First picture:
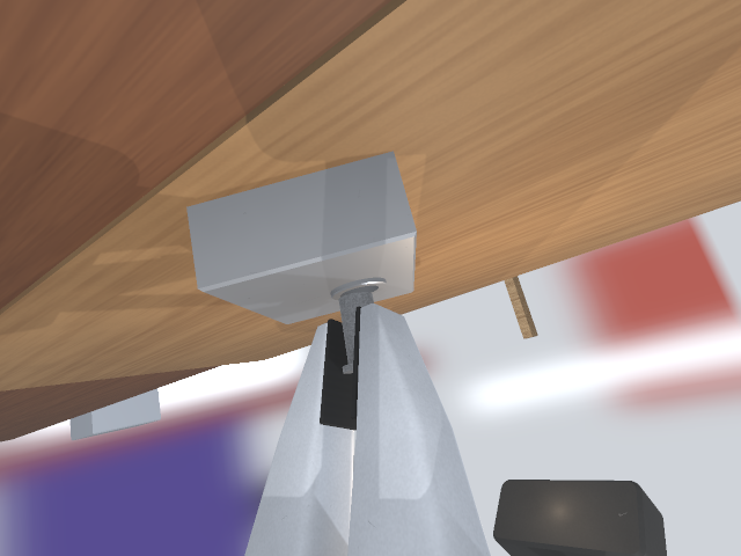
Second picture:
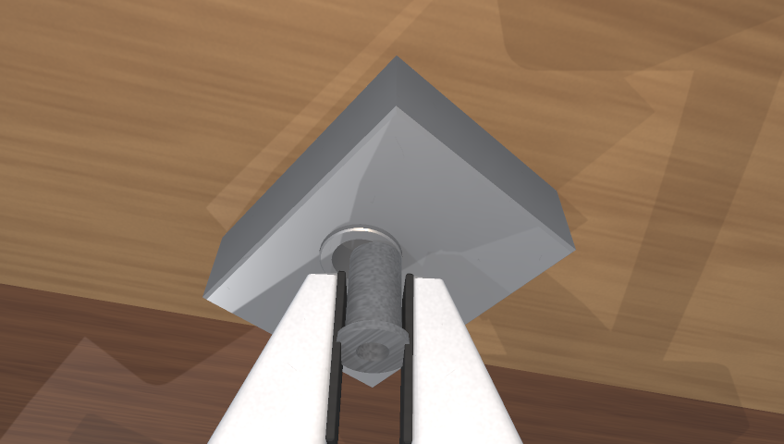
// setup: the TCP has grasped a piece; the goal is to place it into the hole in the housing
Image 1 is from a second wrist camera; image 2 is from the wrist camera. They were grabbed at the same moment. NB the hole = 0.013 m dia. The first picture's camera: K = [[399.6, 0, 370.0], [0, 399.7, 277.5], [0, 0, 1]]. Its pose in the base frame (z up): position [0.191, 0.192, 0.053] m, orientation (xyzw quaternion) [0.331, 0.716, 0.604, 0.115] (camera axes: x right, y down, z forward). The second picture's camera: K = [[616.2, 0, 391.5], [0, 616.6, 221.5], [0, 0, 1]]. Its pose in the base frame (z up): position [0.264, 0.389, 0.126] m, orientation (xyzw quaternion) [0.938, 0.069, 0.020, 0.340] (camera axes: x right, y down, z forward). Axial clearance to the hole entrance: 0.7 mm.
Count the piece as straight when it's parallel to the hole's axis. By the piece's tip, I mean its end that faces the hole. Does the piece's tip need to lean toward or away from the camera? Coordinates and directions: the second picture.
It needs to lean away from the camera.

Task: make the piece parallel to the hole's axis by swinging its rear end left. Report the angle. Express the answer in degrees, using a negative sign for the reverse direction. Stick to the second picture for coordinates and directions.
0
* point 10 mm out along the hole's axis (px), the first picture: [366, 321]
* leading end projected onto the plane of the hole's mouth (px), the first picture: [355, 295]
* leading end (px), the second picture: [375, 259]
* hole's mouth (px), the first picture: [359, 292]
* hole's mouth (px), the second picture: [360, 260]
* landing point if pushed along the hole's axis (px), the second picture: [375, 257]
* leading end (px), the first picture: [355, 297]

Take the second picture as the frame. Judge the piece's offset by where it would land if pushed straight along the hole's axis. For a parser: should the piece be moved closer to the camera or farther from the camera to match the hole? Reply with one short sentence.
It should be moved farther from the camera.

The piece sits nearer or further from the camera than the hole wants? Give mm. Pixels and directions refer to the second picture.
Nearer, 1 mm.
